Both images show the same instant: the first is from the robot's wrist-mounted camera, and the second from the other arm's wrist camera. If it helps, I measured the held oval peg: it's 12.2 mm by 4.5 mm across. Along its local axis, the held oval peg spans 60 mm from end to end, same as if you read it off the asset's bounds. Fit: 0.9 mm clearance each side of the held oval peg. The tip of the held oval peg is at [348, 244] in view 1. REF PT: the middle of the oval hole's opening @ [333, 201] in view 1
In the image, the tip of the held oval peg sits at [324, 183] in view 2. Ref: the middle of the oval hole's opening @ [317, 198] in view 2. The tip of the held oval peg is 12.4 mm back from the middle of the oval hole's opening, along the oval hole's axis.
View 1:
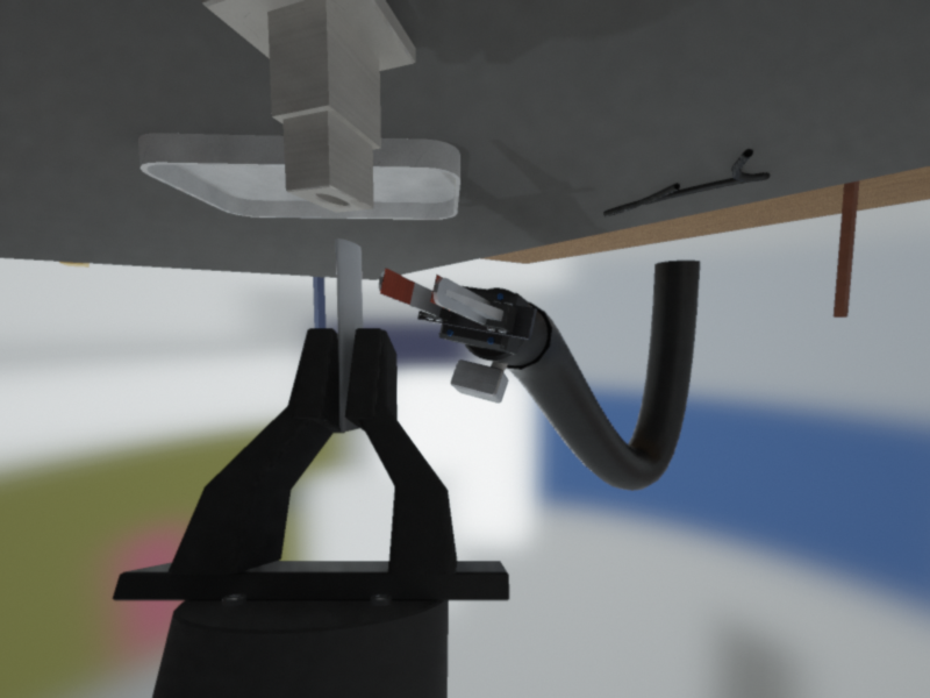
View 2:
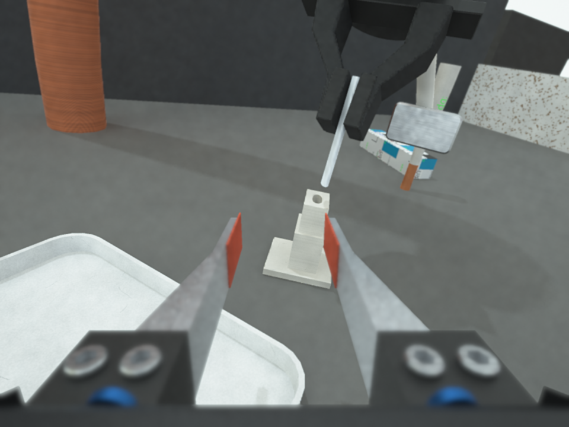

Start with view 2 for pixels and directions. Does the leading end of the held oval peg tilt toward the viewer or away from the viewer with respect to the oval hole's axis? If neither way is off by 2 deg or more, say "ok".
Toward
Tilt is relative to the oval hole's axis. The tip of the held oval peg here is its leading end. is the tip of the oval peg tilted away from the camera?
no
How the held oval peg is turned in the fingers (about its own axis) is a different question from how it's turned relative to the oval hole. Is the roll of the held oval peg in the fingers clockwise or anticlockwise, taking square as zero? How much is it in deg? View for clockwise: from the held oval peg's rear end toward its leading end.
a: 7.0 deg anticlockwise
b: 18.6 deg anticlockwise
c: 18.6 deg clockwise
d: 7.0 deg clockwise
b
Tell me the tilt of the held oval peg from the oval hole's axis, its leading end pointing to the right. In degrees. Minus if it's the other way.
-3.5
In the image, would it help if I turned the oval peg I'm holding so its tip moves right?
Yes
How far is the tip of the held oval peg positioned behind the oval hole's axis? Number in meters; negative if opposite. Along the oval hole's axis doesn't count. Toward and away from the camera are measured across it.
-0.0047
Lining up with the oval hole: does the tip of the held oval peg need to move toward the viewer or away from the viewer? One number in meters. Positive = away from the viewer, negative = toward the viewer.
0.0047
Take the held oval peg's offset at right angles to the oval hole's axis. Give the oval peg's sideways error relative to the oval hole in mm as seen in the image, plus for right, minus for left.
+2.2 mm
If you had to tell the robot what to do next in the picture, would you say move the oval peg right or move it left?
I'd say move it left.
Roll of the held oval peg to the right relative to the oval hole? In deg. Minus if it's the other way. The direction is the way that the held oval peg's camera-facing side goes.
0.9
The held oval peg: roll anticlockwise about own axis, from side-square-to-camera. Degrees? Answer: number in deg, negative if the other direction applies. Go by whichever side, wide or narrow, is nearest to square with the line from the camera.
4.8
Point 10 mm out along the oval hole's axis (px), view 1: [334, 233]
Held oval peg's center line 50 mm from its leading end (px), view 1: [352, 397]
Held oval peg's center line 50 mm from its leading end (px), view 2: [350, 96]
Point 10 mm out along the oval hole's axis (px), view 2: [320, 183]
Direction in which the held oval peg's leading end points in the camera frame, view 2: [-0.23, 0.89, 0.39]
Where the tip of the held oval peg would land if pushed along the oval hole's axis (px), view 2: [320, 202]
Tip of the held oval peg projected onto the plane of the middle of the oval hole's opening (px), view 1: [347, 204]
